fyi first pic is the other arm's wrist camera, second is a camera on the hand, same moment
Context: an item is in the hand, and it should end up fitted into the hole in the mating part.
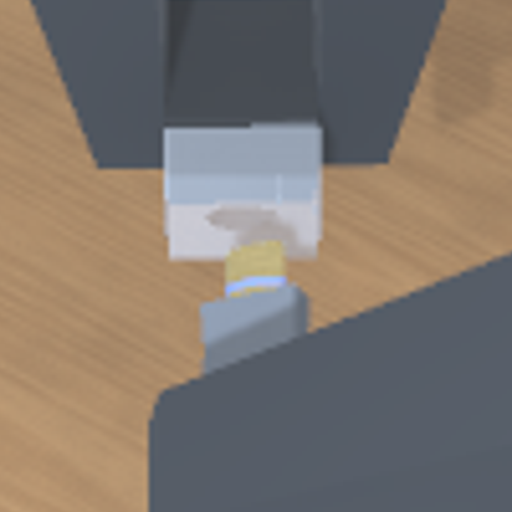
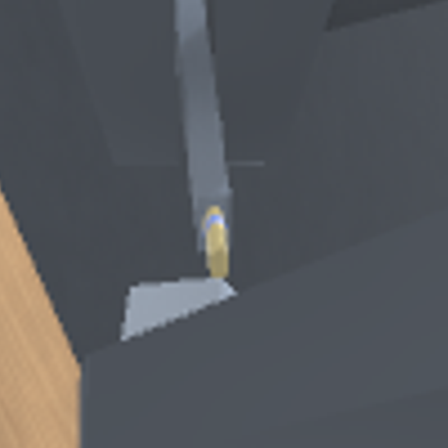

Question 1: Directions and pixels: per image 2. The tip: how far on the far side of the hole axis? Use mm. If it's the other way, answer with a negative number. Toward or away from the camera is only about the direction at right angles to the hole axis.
-1

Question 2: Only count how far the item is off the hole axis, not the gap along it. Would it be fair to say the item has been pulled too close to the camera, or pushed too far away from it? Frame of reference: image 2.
pulled

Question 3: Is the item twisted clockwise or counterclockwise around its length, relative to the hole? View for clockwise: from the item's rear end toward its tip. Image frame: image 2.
Counterclockwise

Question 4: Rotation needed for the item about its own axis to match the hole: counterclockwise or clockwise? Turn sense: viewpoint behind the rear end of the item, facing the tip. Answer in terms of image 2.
Clockwise

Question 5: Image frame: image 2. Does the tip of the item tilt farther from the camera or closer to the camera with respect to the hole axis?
Closer

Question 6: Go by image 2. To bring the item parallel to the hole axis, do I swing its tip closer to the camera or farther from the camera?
Farther

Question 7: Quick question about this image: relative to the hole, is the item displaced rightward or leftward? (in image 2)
It's displaced rightward.

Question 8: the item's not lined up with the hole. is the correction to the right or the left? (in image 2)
to the left

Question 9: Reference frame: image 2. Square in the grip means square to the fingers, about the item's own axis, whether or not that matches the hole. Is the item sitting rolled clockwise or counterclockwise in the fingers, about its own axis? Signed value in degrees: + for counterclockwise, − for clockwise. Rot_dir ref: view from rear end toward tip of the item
0

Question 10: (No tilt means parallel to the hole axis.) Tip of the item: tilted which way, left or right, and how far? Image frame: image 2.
13° to the right

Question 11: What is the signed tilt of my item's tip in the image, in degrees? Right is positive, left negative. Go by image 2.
13°
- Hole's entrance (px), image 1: [243, 218]
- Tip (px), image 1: [254, 249]
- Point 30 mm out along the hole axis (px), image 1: [247, 497]
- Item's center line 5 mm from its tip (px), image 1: [255, 302]
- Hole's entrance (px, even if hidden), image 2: [204, 315]
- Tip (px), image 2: [219, 264]
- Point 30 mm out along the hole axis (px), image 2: [243, 57]
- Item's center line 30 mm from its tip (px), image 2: [189, 31]
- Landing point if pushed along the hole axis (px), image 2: [212, 309]
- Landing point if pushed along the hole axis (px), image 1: [254, 207]
